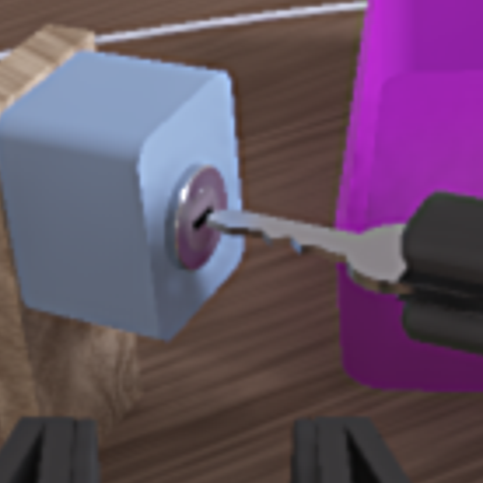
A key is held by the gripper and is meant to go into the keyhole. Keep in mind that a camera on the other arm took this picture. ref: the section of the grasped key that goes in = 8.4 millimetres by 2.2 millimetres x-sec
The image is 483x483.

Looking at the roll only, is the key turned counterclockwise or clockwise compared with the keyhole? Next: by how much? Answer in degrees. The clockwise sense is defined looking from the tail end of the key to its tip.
Can't tell exactly from this view: probably between 22° clockwise and 20° counterclockwise. A closer look or another angle would help.

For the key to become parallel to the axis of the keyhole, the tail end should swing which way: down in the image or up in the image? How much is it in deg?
0°
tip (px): (209,219)
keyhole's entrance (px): (202,218)
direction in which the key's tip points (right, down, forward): [-0.88, -0.21, 0.43]
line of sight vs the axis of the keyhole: 64°
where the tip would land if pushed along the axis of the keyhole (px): (202,218)
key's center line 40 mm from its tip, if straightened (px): (379,254)
